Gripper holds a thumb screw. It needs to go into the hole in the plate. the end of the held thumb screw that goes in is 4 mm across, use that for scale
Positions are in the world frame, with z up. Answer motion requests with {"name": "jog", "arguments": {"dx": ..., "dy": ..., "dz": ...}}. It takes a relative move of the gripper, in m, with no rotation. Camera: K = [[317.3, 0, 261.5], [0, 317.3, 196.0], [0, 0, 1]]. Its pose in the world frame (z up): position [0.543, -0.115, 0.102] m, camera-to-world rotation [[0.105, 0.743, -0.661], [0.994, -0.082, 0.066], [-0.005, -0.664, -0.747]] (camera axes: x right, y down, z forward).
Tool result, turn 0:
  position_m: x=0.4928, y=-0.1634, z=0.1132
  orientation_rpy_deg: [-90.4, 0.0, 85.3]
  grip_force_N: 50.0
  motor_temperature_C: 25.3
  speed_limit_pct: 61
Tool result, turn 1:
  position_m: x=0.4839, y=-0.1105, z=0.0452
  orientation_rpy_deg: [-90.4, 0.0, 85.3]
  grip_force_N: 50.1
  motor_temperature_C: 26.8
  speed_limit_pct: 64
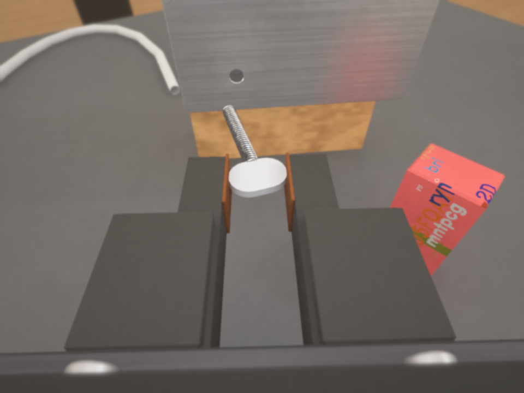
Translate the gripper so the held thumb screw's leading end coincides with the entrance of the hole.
{"name": "jog", "arguments": {"dx": -0.0082, "dy": 0.0034, "dz": 0.0066}}
